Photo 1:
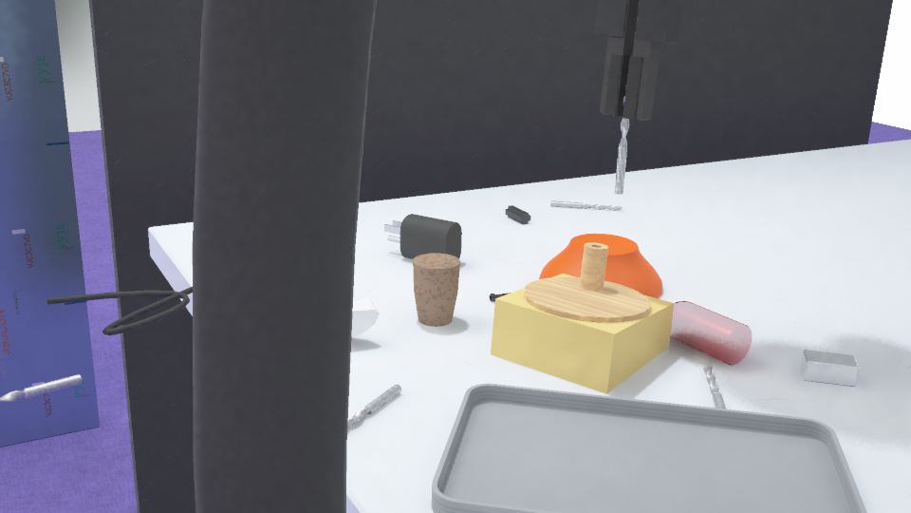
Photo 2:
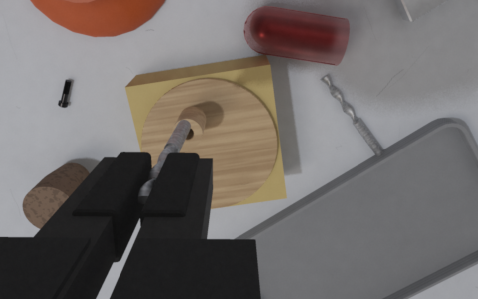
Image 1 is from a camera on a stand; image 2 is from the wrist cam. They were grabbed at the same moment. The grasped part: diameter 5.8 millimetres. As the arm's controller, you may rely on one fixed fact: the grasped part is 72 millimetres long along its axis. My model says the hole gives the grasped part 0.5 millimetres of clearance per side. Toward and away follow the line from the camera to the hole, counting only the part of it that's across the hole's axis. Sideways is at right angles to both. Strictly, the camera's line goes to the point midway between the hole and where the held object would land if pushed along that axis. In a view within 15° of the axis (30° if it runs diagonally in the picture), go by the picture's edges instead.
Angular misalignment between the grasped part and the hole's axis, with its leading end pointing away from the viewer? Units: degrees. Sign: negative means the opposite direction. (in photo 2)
-1
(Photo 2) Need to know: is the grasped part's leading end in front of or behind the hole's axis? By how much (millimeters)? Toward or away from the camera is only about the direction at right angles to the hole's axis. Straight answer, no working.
14 mm in front
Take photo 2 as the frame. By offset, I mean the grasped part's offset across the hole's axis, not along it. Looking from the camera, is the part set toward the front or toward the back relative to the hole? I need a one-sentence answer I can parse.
It is set toward the front.
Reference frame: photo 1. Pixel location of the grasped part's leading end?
(618, 193)
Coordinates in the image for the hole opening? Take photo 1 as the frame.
(596, 245)
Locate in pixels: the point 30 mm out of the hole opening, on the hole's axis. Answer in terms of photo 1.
(601, 202)
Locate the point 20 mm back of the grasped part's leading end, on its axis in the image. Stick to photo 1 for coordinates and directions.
(621, 164)
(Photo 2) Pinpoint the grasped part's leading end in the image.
(184, 125)
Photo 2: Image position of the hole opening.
(187, 133)
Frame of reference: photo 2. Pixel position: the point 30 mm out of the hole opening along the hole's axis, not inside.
(180, 152)
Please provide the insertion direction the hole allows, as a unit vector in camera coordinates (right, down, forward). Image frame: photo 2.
[-0.01, -0.33, 0.94]
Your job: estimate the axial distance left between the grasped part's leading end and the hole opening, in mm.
35
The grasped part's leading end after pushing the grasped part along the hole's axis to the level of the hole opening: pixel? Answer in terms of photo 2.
(192, 107)
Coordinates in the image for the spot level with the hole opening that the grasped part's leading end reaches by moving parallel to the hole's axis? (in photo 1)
(612, 244)
